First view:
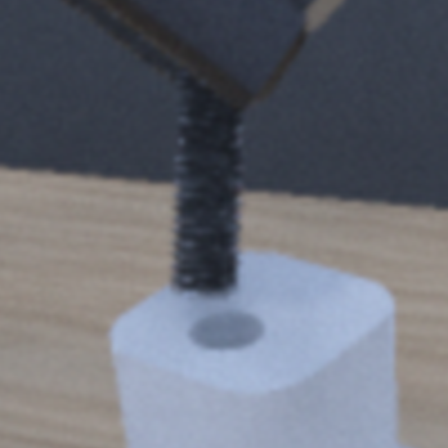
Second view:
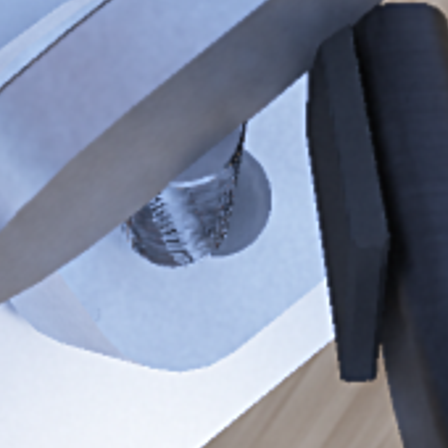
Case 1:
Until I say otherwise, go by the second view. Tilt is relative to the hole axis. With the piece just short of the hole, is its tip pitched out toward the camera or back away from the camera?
Back away from the camera
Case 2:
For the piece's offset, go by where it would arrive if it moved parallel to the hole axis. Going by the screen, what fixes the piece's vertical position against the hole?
Bring it higher
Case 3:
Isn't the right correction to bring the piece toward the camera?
No
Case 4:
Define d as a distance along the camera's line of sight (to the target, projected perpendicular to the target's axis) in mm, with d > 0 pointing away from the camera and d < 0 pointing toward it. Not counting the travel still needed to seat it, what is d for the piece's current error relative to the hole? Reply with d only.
-5.3
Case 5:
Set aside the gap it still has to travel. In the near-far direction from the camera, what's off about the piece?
It's too near the camera.
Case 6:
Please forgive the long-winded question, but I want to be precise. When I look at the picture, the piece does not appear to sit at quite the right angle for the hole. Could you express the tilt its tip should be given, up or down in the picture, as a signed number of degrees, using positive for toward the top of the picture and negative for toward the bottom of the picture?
+11.7°
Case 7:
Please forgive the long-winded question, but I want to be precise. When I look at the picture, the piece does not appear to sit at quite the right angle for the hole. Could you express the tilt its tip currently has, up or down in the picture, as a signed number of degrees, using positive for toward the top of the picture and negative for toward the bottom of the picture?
-11.7°
